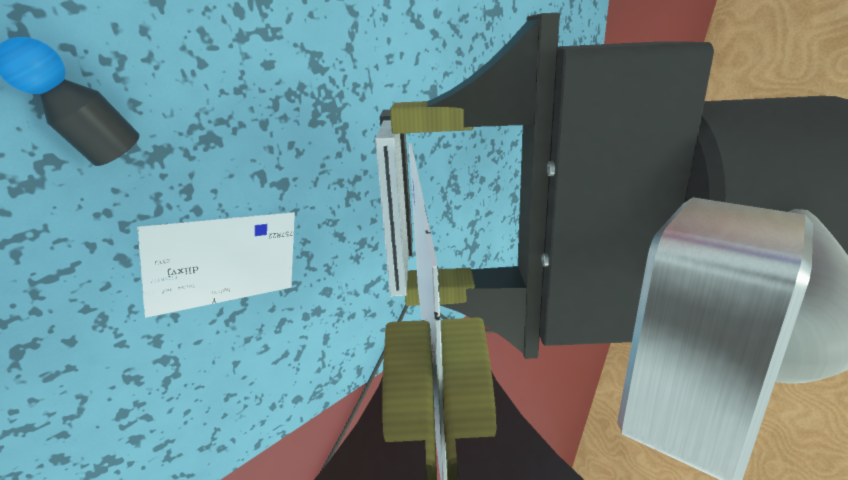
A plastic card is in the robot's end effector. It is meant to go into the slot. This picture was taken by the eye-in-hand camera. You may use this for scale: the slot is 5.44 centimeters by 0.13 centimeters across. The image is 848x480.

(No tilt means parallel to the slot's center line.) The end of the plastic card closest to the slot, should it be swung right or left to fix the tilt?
It should be swung right.
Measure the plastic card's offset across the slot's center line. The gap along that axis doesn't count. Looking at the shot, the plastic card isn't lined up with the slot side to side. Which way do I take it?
Left
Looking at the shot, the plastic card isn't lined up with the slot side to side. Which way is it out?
Right
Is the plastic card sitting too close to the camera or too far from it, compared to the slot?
Too close
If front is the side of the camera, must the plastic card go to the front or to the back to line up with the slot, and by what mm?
To the back, 2.0 mm.
